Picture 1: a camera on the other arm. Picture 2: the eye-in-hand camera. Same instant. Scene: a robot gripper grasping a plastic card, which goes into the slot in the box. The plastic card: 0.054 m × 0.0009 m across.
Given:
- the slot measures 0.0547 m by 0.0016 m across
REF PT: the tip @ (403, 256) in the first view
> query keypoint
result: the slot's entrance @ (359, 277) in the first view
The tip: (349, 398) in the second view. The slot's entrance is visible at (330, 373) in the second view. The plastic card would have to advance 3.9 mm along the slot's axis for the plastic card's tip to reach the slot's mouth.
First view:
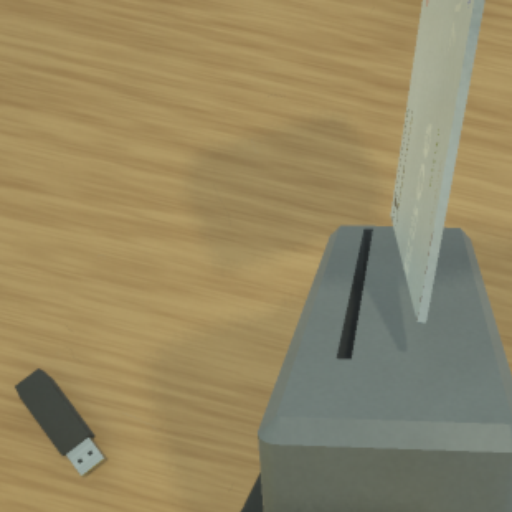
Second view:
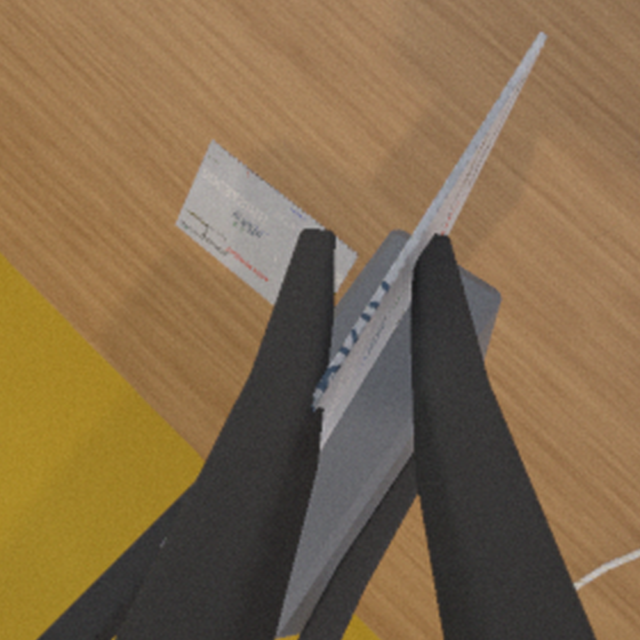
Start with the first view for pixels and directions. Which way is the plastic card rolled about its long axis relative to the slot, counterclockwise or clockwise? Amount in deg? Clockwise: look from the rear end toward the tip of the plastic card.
3.8° counterclockwise
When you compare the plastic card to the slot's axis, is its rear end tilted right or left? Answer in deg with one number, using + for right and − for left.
7.2
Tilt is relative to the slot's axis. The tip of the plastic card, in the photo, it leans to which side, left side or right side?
left
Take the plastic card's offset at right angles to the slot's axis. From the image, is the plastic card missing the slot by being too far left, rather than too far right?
No
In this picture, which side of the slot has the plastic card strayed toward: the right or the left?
It has strayed toward the right.
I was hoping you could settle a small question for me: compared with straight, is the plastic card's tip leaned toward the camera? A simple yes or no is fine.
Yes
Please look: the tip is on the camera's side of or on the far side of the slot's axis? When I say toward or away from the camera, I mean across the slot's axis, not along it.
Camera's side
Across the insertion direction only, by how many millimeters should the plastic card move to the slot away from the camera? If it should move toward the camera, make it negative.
+2.5 mm
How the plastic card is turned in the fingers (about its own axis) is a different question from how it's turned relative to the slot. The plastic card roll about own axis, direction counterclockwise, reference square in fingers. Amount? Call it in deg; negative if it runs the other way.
-29.1
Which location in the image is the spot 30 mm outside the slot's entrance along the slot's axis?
(360, 39)
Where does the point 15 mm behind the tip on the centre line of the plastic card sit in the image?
(422, 140)
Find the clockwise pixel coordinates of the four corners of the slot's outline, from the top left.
(363, 229), (373, 229), (351, 356), (336, 355)
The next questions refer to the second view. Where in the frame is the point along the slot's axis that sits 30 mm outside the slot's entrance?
(314, 329)
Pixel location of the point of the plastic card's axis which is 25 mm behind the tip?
(360, 370)
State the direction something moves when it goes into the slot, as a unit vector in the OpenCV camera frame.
[0.06, 0.41, 0.91]
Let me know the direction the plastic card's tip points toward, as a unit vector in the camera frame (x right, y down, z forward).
[-0.07, 0.38, 0.92]
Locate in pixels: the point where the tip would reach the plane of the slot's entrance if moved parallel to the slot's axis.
(350, 403)
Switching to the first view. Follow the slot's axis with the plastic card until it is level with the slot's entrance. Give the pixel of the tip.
(402, 284)
